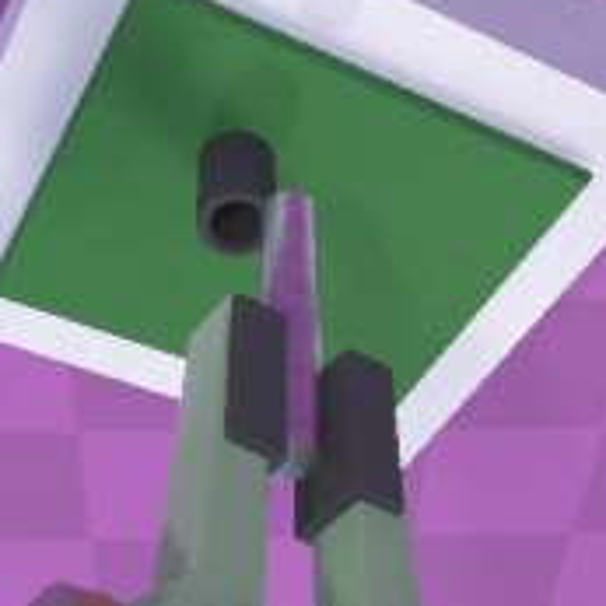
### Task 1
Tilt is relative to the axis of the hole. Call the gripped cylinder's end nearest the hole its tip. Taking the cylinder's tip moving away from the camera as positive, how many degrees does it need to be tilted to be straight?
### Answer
6°

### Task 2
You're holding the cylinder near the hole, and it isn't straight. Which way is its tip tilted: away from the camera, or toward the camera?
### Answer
toward

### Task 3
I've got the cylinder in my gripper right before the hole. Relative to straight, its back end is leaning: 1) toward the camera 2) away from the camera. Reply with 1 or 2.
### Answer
2

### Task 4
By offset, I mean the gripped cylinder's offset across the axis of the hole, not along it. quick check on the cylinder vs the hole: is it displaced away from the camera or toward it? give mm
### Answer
toward the camera, 6.7 mm

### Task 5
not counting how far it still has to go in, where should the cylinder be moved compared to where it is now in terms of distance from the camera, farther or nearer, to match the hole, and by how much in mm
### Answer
farther, 6.7 mm

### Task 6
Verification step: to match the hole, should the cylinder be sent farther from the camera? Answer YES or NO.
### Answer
YES

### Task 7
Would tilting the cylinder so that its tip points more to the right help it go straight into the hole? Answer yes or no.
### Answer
no

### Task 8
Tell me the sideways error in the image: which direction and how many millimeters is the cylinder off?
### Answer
Right, 7.9 mm
